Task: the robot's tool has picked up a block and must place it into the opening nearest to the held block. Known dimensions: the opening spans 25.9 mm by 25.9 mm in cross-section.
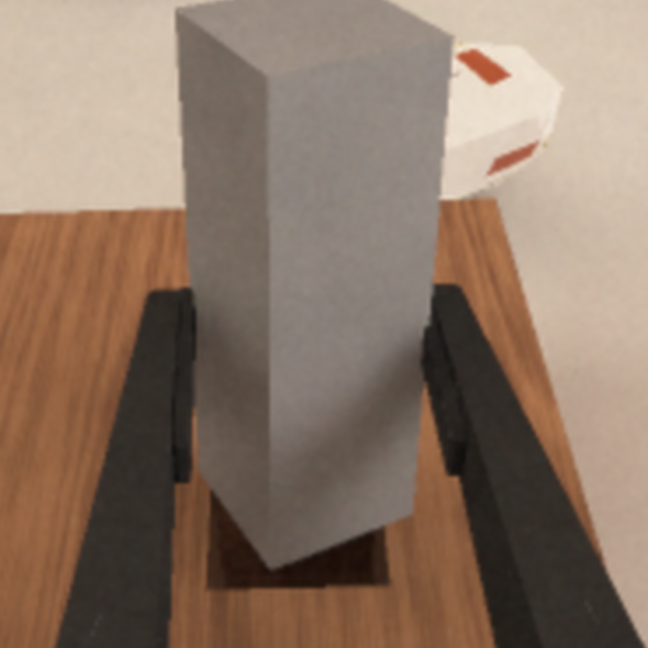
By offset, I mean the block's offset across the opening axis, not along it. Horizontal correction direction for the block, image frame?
left
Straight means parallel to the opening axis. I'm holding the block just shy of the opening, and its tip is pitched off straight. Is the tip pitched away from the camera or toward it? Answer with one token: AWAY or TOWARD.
TOWARD
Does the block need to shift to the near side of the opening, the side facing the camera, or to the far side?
near
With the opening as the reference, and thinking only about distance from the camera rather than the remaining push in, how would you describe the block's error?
Further from the camera than the target
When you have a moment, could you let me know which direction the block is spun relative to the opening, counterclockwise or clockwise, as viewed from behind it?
Counterclockwise
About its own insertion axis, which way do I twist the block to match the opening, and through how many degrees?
Clockwise, through 28 degrees.
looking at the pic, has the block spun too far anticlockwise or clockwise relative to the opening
anticlockwise
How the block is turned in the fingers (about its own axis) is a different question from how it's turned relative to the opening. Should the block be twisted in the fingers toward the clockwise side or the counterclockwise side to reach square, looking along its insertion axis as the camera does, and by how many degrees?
the clockwise side, 26 degrees
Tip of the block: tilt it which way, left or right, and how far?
2° to the right
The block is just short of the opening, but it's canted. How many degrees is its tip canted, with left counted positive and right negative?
+2°
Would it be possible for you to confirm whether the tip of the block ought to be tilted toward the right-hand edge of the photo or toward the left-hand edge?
It ought to be tilted toward the right-hand edge.
